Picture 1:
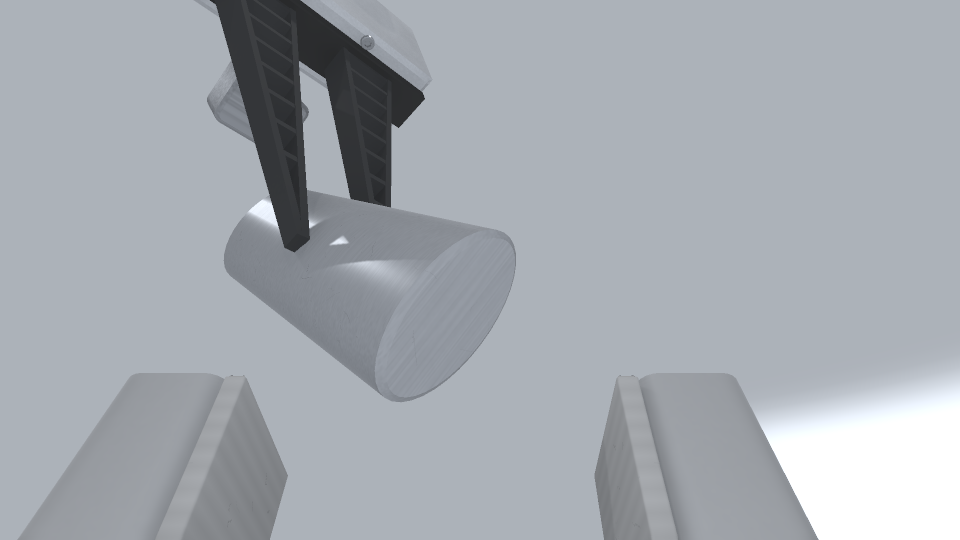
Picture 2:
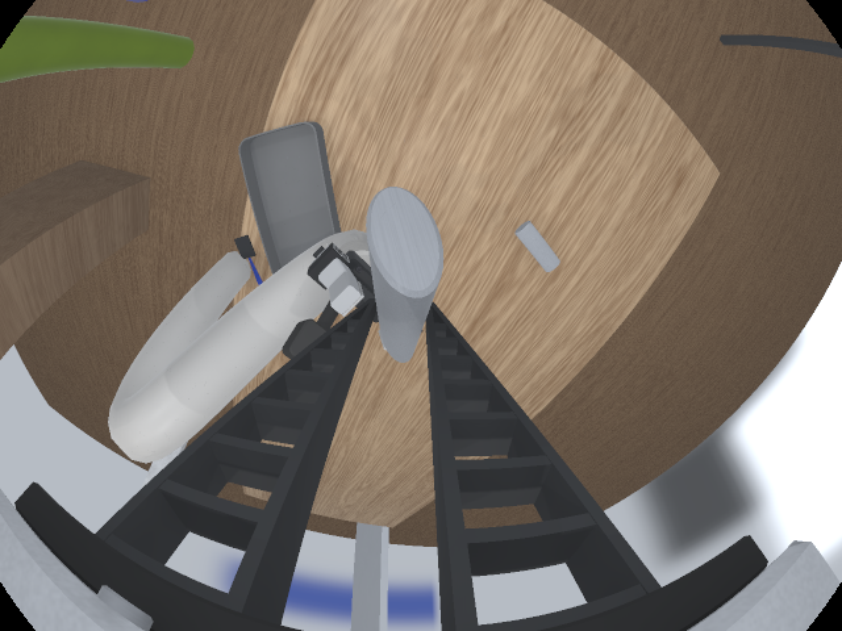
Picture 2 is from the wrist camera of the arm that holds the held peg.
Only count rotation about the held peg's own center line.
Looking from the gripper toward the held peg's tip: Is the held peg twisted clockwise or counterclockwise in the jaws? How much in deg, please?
Counterclockwise, 17°
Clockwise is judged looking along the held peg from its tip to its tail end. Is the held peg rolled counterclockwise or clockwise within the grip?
Clockwise
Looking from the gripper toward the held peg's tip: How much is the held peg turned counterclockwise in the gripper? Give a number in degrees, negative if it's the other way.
17
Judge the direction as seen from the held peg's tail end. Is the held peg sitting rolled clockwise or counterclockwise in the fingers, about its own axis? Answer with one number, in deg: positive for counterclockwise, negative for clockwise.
17
